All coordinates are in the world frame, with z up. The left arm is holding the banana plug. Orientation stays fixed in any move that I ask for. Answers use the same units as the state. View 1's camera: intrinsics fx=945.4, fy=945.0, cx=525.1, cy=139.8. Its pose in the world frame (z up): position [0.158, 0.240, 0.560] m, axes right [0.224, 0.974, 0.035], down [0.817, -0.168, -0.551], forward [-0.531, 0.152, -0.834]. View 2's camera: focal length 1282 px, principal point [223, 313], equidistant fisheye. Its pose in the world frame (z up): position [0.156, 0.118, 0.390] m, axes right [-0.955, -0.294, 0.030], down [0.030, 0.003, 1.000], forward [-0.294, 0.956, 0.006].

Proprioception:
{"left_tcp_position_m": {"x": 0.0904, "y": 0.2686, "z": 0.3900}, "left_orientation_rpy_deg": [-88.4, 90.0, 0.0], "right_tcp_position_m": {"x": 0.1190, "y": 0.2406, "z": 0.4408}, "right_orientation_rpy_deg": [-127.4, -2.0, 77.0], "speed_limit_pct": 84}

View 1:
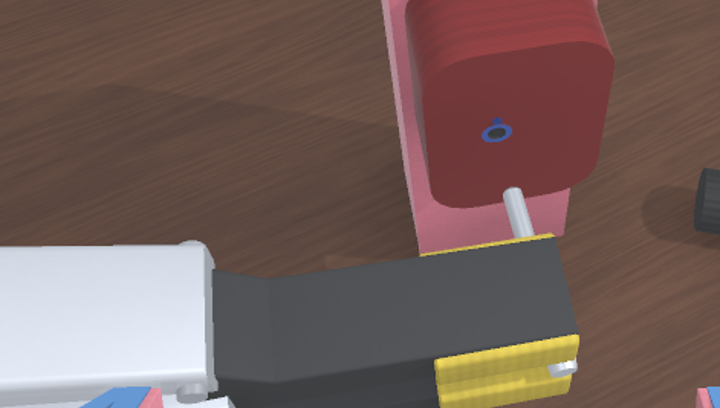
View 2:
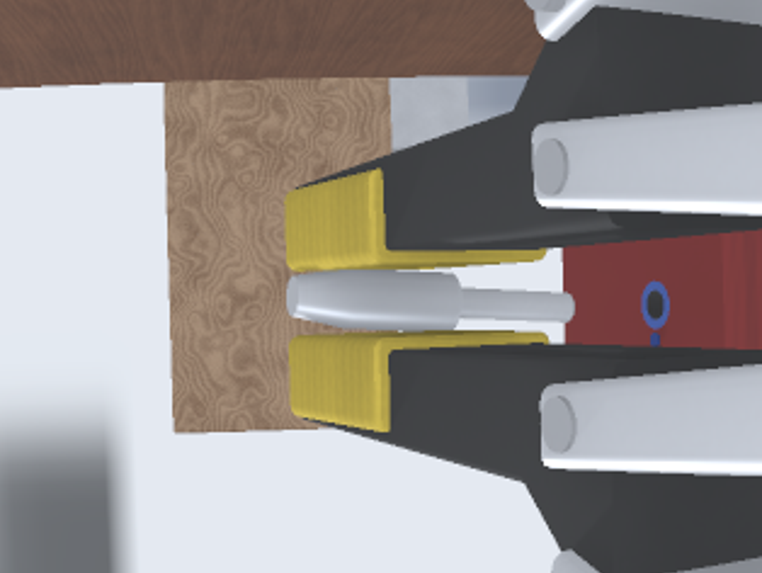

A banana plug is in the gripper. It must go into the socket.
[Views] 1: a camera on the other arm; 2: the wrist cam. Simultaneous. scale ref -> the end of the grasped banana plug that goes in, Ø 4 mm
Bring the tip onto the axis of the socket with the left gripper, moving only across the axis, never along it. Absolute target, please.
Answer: {"x": 0.0904, "y": 0.2686, "z": 0.3900}
